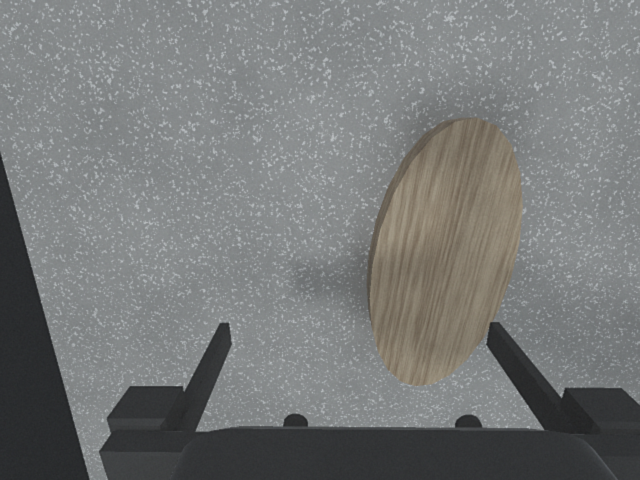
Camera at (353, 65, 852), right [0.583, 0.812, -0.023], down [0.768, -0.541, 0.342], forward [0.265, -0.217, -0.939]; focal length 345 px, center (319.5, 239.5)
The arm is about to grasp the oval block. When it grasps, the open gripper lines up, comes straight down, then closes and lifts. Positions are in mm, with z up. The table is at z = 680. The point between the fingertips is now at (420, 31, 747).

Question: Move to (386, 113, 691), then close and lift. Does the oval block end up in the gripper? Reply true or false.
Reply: false

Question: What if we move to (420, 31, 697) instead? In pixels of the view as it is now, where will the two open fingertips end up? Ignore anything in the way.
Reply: (257, 273) and (443, 272)

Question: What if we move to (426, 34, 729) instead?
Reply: (256, 314) and (481, 313)

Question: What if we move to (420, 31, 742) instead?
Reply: (234, 325) and (481, 325)

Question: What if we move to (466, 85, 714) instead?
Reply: (406, 302) and (614, 301)
